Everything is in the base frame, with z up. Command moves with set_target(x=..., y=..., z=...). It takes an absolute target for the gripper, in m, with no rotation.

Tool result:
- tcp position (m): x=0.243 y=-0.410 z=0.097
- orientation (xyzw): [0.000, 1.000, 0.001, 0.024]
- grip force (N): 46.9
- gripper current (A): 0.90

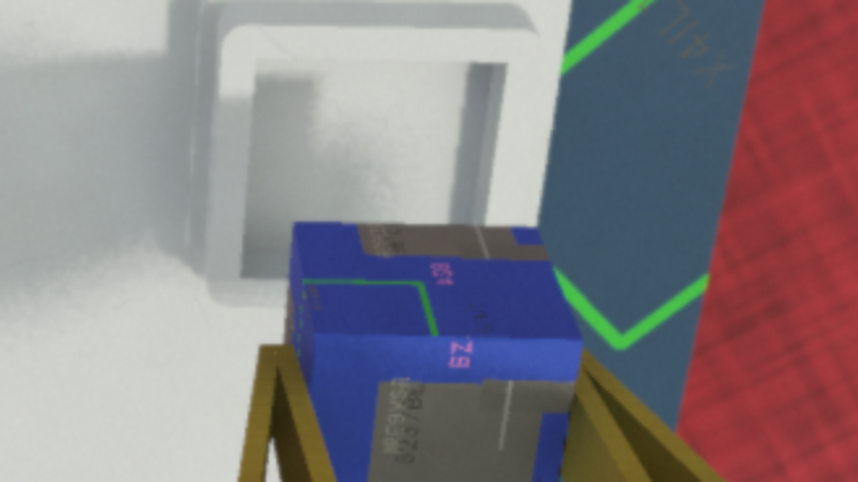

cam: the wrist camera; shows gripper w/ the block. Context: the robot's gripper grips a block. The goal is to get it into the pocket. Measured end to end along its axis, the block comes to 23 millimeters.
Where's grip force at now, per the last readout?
46.9 N
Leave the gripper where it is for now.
set_target(x=0.243, y=-0.410, z=0.097)
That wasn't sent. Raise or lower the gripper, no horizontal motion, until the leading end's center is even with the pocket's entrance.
set_target(x=0.243, y=-0.410, z=0.062)
